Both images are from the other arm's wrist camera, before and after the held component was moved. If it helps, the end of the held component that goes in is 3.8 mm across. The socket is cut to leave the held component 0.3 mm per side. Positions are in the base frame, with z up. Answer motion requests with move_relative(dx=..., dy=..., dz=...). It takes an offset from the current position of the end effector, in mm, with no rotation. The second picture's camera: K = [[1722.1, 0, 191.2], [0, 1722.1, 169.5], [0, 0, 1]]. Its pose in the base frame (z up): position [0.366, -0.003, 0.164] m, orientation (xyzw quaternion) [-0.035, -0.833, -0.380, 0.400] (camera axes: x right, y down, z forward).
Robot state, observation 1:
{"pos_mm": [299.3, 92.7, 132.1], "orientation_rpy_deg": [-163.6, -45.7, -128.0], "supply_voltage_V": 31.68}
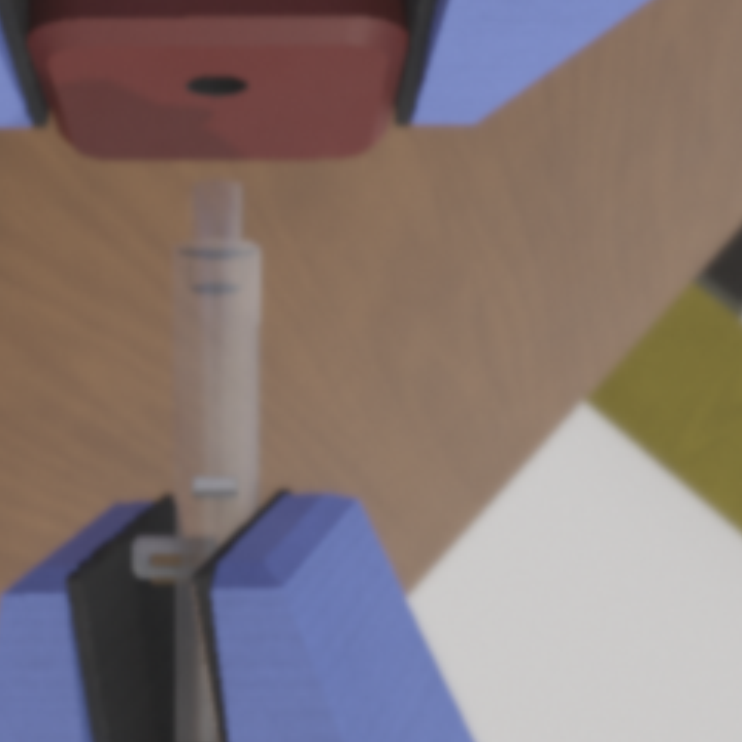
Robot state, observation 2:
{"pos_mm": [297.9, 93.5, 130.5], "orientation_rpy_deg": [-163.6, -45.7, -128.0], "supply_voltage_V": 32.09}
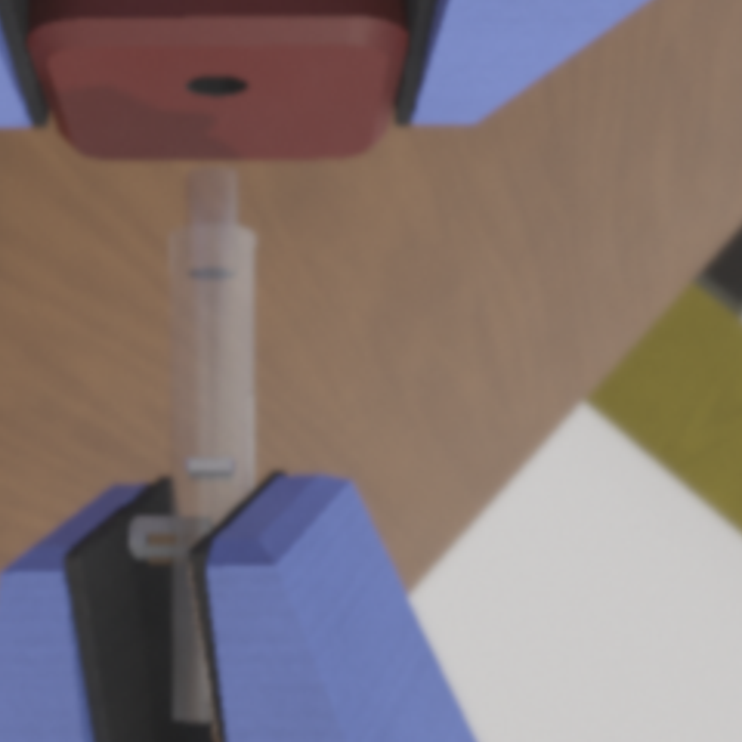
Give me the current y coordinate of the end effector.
93.5 mm
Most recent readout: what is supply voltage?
32.09 V
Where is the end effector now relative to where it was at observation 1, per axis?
[-1.4, 0.8, -1.6]
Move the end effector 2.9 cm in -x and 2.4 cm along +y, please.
move_relative(dx=-29.0, dy=24.0, dz=0.0)
